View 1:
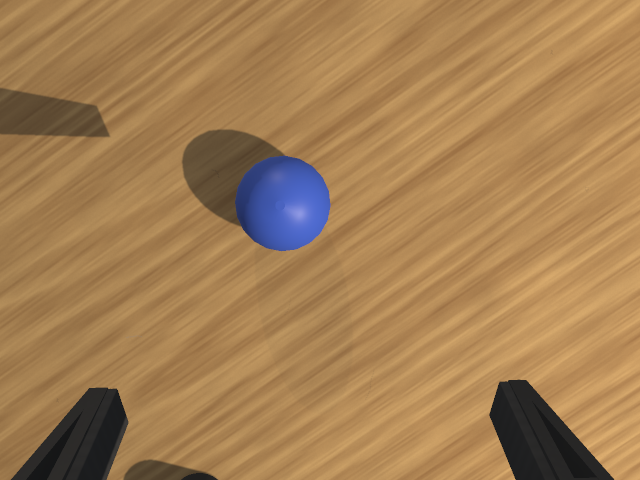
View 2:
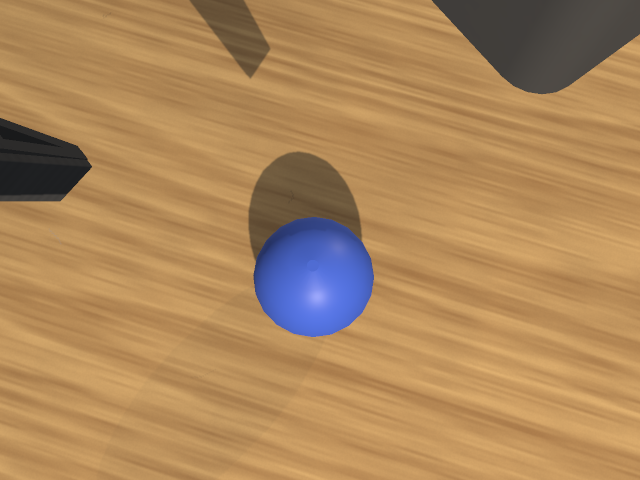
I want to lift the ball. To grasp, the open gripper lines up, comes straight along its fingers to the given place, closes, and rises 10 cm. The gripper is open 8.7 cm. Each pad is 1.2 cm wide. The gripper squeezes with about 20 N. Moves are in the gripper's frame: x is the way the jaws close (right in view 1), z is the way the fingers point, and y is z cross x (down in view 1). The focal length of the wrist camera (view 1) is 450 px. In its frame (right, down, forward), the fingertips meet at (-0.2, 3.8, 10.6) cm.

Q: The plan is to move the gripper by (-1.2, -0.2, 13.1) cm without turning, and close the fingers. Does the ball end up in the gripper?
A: No

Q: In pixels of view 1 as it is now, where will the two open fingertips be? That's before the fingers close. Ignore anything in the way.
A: (190, 174) and (372, 173)

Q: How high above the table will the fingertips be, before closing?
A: 4.1 cm

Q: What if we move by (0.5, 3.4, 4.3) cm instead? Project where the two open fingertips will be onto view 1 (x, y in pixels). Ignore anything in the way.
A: (201, 365) and (444, 361)

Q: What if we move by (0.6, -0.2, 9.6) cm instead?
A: (217, 208) and (426, 206)

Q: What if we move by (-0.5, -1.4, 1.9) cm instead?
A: (118, 303) and (459, 298)

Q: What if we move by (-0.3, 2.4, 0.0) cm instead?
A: (132, 466) and (462, 458)
